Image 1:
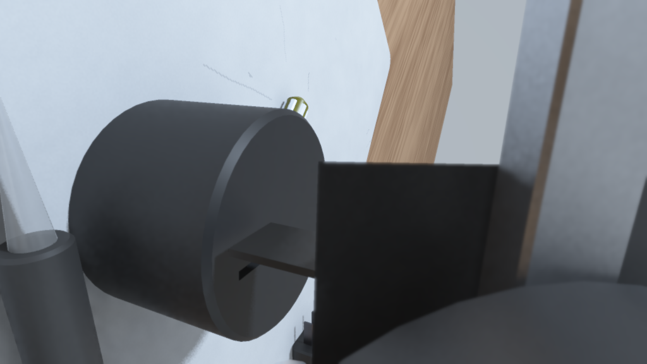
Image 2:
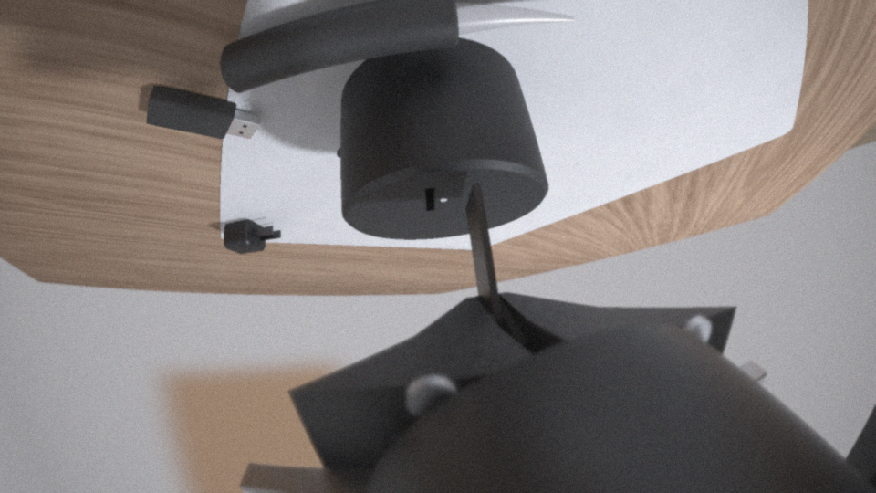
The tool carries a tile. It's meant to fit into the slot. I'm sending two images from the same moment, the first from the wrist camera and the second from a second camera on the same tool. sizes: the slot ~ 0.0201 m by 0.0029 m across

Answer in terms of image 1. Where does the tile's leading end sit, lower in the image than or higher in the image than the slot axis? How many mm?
Higher, 5.5 mm

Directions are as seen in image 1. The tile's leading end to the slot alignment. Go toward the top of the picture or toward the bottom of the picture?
Down

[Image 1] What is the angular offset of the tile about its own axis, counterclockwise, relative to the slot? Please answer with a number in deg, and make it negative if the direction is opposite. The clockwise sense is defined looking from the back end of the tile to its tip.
0

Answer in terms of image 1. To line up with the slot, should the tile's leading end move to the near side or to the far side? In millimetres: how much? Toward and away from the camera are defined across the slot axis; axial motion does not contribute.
Far side, 13.8 mm
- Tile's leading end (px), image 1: (250, 237)
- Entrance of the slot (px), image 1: (259, 260)
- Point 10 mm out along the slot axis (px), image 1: (288, 268)
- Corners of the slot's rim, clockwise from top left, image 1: (238, 271), (276, 243), (276, 251), (239, 281)
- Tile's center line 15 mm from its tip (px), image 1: (301, 249)
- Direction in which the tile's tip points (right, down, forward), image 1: [-0.91, -0.14, 0.38]
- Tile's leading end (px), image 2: (472, 196)
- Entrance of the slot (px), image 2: (430, 200)
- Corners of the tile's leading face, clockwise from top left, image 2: (472, 182), (480, 182), (471, 207), (465, 207)
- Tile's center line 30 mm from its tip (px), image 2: (488, 300)
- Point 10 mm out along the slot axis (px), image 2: (434, 230)
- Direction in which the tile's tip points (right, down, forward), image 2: [-0.12, -0.97, 0.21]
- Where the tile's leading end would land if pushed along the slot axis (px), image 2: (470, 185)
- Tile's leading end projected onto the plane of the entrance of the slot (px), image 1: (239, 235)

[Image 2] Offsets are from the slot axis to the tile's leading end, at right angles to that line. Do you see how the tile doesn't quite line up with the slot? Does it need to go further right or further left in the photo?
It needs to go further left.

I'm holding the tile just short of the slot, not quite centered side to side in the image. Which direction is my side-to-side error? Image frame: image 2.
Rightward.
